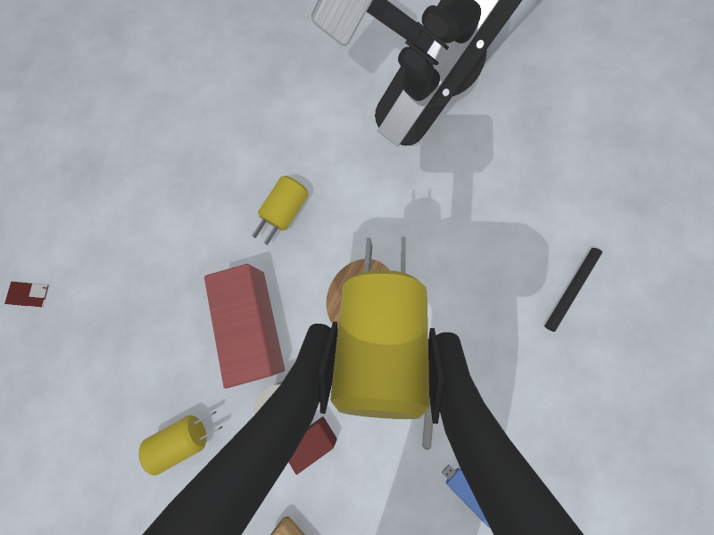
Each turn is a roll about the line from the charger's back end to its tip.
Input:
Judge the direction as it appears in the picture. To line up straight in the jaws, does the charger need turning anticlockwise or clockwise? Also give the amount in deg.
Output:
clockwise, 6 degrees
